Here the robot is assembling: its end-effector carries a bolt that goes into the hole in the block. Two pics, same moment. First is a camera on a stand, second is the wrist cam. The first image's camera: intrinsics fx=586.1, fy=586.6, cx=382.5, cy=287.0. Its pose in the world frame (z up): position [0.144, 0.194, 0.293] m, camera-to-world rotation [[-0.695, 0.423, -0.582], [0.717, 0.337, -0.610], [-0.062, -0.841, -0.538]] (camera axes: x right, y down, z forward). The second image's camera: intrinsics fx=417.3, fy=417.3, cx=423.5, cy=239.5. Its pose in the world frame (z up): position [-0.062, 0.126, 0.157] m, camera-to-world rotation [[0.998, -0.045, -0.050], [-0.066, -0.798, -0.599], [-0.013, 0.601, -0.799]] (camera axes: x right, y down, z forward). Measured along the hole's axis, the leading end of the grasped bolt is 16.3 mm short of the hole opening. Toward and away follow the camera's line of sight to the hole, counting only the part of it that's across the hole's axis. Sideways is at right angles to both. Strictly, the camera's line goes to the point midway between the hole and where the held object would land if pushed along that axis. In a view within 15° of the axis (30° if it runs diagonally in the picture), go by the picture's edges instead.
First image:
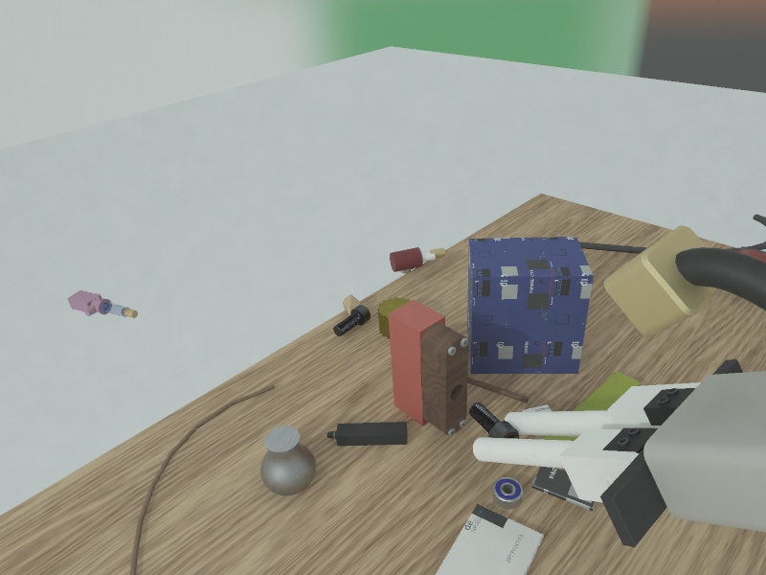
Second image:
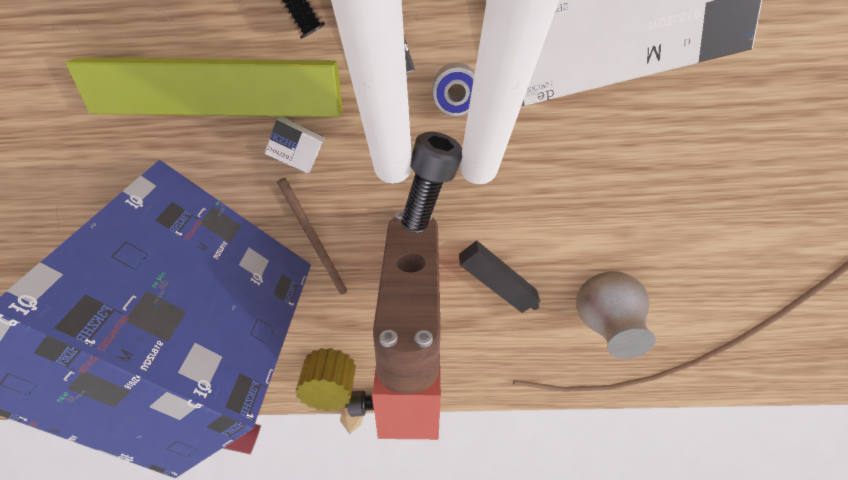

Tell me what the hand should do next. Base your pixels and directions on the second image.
Swing the bolt's back end 15° left and 6° away from the camera, pivoting on its tip. Shift the bolt 0.0013 m left and 0.0019 m toward the camera. Then slide it straight in.
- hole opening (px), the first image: (456, 392)
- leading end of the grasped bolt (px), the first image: (475, 408)
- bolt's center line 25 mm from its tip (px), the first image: (500, 432)
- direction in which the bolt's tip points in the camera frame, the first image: [-0.44, -0.38, 0.81]
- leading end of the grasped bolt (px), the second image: (413, 224)
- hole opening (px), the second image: (410, 262)
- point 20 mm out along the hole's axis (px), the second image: (410, 218)
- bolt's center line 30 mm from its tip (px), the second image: (437, 153)
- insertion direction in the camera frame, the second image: [0.00, 0.80, 0.60]
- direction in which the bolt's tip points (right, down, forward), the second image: [-0.26, 0.71, 0.65]
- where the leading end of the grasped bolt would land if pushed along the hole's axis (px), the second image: (414, 259)
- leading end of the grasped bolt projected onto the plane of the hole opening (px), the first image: (455, 395)
